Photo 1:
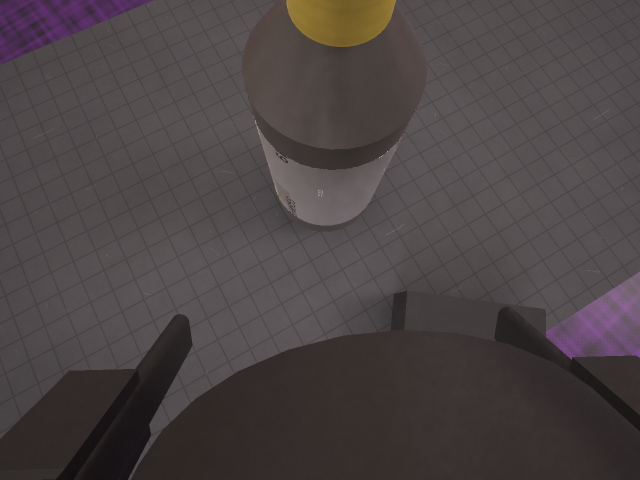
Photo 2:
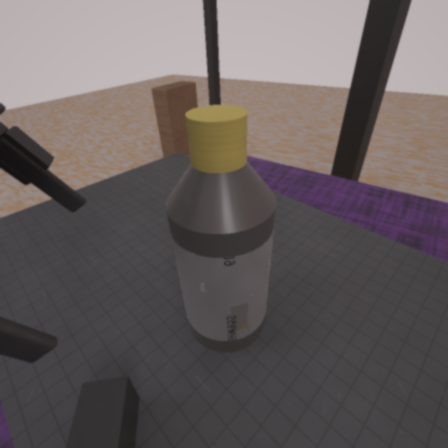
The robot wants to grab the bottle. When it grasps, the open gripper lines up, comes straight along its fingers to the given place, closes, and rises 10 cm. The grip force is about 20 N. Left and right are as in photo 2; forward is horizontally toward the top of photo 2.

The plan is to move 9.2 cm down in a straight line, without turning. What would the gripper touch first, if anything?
The block
